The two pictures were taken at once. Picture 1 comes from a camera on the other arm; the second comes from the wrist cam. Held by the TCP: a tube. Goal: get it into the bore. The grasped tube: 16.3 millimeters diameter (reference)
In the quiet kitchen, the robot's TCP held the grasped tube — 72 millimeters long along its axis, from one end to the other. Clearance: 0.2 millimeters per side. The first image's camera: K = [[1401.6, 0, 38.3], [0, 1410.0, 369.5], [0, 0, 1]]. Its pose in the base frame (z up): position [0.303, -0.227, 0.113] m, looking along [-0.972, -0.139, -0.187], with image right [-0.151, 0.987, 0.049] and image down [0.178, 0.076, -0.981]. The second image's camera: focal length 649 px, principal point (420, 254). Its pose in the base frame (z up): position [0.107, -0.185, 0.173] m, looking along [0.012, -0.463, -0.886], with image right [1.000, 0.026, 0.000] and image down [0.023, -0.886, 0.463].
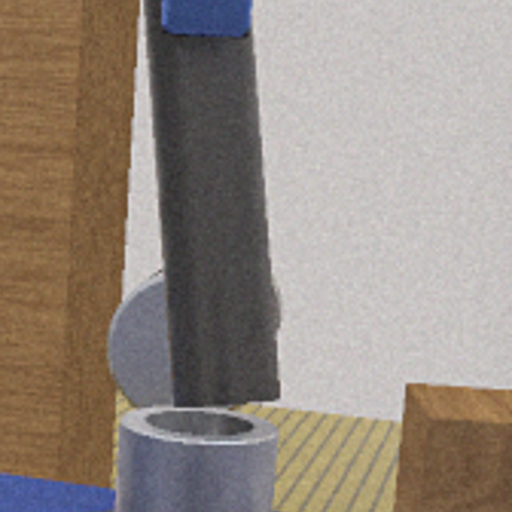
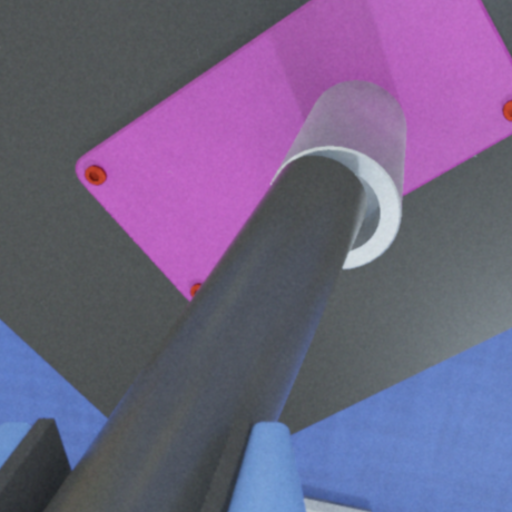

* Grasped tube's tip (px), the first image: (227, 403)
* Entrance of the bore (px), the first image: (199, 422)
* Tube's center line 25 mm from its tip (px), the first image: (214, 238)
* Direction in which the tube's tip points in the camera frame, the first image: [0.08, 1.00, 0.01]
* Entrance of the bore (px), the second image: (334, 211)
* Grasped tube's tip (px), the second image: (321, 197)
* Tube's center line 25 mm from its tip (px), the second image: (271, 288)
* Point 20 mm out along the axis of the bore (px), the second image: (318, 265)
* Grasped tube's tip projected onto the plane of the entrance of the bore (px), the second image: (323, 191)
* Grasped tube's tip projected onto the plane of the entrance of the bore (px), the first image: (225, 422)
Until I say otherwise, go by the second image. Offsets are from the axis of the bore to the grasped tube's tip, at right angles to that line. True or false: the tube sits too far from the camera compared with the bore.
False
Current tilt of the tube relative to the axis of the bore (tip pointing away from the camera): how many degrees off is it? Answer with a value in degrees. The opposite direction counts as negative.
-11.1
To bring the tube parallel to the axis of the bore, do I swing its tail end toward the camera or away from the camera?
Toward
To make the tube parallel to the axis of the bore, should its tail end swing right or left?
Right
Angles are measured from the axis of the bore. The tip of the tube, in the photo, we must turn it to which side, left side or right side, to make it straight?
left
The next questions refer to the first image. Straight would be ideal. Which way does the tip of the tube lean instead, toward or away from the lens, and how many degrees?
Toward the lens, 9.3°
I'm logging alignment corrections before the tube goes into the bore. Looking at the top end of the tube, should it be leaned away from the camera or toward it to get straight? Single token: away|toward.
toward
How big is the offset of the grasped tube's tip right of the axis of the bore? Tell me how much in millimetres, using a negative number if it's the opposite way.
4.0
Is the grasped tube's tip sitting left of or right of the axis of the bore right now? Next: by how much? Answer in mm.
Right, 4.0 mm
